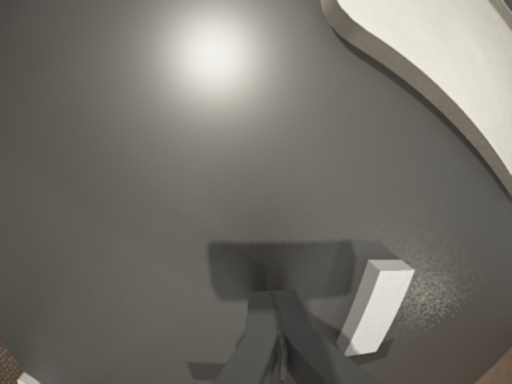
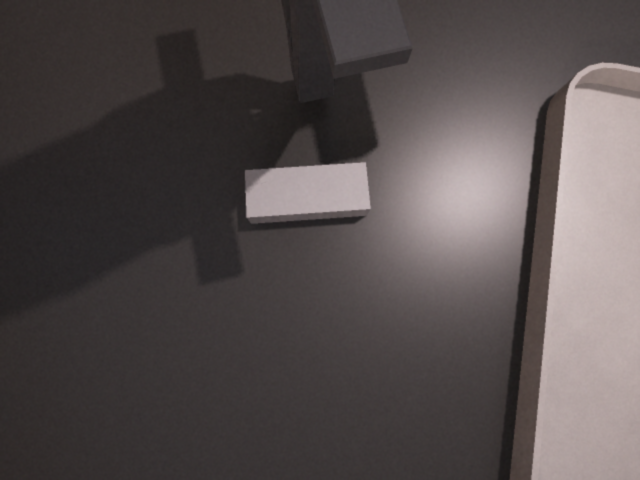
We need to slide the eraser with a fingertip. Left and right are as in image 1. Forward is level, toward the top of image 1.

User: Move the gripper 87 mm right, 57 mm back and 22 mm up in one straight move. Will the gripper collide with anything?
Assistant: No

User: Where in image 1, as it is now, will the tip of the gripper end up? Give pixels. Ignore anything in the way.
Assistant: (406, 371)

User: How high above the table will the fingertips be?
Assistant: 30 mm

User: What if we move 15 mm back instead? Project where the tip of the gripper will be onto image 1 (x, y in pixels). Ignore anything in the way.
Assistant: (271, 327)

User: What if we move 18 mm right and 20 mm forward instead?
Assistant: (314, 267)
